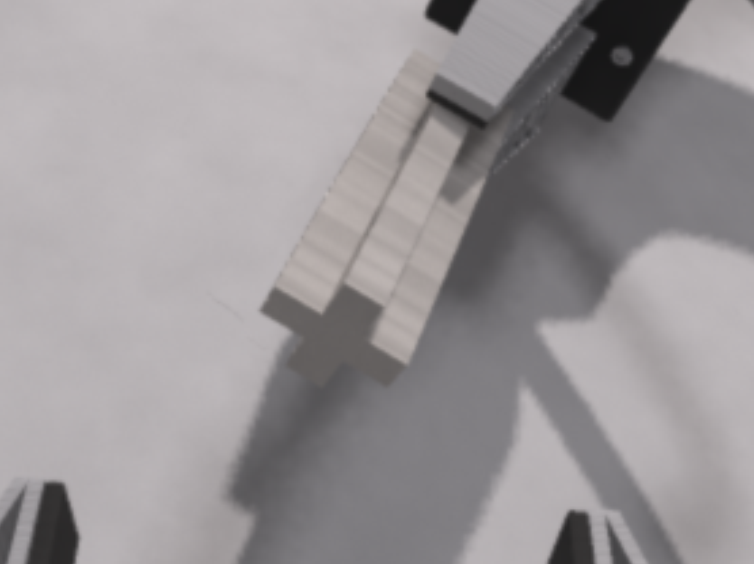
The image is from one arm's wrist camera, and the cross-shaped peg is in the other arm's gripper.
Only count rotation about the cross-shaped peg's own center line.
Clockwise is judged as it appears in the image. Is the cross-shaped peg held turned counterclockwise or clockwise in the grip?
Clockwise
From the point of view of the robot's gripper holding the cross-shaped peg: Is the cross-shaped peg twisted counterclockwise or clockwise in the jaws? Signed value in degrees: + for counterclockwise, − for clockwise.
7.0
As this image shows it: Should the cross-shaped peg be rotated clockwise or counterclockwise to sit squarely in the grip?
Counterclockwise
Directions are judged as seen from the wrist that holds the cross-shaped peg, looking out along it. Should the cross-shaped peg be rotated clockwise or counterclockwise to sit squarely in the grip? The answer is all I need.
Clockwise
